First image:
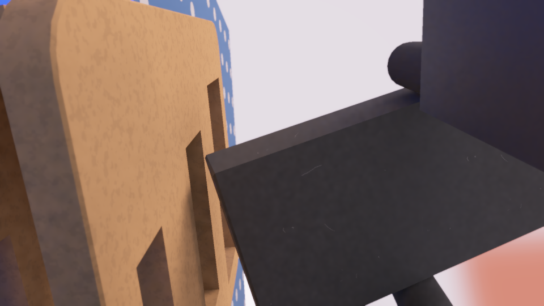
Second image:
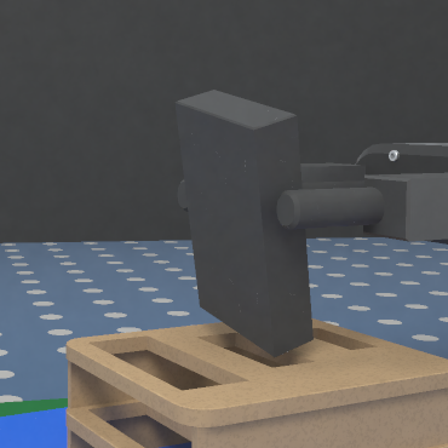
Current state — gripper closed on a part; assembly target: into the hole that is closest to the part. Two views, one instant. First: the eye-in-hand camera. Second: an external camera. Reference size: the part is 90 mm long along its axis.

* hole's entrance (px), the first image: (204, 229)
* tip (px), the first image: (237, 250)
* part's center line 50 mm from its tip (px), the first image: (405, 184)
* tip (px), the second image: (253, 323)
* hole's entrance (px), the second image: (252, 348)
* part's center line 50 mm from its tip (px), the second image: (242, 208)
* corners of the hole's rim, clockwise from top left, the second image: (195, 337), (235, 332), (315, 361), (272, 367)
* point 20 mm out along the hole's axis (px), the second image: (253, 297)
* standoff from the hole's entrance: 8.5 mm
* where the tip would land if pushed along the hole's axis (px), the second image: (253, 345)
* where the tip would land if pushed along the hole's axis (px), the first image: (204, 251)
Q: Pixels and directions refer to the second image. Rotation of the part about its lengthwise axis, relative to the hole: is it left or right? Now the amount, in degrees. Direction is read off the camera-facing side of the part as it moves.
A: 0°
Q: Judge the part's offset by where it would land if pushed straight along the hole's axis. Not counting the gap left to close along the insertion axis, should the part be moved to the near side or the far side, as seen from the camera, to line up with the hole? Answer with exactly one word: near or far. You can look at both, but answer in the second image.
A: near
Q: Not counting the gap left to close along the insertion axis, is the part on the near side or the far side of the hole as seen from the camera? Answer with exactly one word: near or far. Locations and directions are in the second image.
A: far
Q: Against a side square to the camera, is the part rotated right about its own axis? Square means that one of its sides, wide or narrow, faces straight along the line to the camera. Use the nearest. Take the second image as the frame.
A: yes
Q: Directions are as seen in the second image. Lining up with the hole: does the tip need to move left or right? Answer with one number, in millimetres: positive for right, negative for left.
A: -0.4
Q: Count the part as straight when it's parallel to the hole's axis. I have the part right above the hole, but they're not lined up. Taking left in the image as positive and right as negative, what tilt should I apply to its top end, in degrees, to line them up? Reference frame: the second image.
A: -6°
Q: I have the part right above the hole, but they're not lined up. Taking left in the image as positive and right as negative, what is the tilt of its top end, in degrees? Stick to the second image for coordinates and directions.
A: 6°
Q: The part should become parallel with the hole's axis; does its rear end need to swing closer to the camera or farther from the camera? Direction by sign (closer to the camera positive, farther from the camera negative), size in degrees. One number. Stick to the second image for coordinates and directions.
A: -19
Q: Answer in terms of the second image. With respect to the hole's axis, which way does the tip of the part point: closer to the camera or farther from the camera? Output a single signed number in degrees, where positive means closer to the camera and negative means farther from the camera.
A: -19
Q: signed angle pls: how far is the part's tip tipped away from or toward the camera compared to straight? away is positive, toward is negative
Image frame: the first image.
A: -9°
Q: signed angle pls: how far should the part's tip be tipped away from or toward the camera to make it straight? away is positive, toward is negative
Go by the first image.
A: +9°
